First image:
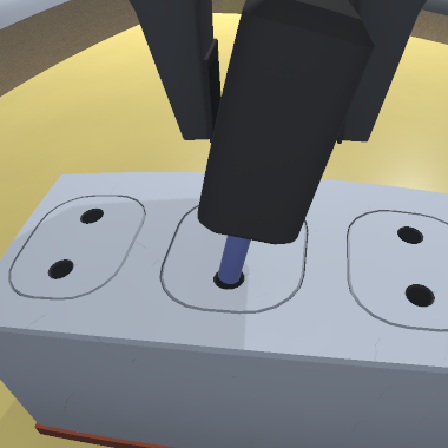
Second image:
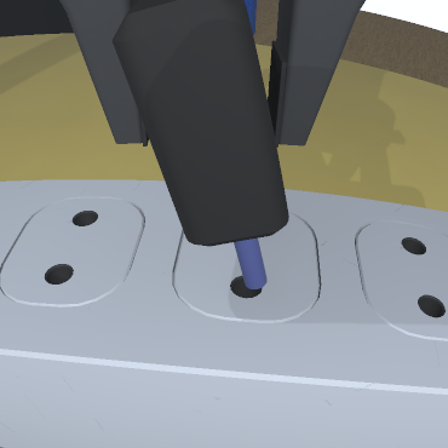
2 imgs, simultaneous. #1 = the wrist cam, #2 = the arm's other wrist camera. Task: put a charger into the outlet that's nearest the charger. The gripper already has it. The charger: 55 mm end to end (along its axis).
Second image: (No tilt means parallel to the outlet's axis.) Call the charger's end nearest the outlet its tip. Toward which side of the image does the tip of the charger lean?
Right

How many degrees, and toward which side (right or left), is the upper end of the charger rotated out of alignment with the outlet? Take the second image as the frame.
14° to the left

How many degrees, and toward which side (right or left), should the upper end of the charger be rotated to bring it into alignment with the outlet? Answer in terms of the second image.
14° to the right

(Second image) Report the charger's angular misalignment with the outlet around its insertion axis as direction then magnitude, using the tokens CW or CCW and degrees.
CCW 6

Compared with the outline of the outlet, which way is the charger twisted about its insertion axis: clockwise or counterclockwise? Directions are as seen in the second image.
It's twisted counterclockwise.

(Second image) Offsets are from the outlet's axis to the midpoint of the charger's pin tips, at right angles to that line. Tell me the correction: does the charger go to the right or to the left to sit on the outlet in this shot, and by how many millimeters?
To the left, 1 millimeter

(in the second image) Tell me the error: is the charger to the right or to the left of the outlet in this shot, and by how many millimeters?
To the right, 1 millimeter

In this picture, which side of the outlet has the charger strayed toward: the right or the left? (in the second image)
It has strayed toward the right.
